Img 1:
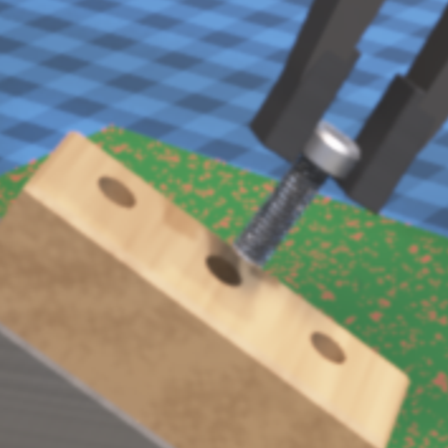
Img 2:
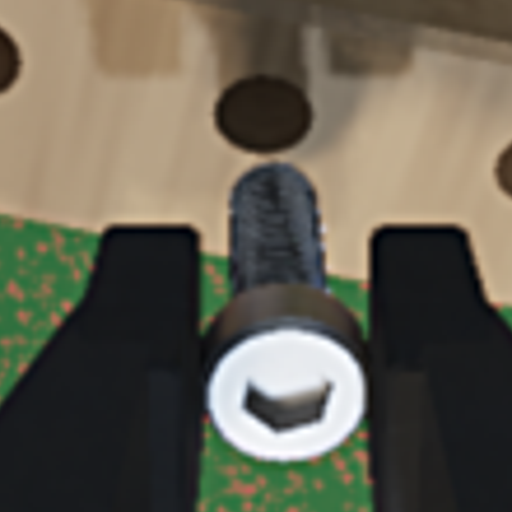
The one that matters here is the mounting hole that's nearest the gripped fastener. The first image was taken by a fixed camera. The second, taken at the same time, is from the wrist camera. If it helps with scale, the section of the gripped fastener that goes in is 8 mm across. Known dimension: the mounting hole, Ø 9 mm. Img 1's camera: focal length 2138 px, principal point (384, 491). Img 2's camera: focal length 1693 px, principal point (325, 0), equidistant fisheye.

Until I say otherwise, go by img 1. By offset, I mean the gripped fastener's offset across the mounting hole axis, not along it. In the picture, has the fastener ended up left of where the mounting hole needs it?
No

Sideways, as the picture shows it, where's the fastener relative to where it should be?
Too far right

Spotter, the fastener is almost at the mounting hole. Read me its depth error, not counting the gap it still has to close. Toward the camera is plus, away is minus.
+2.9 mm

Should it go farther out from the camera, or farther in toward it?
Farther out from the camera, 2.9 mm.

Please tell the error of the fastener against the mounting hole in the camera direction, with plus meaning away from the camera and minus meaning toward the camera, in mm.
-2.9 mm

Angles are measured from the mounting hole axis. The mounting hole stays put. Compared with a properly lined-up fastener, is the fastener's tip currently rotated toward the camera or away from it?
The tip is rotated 13° toward the camera.
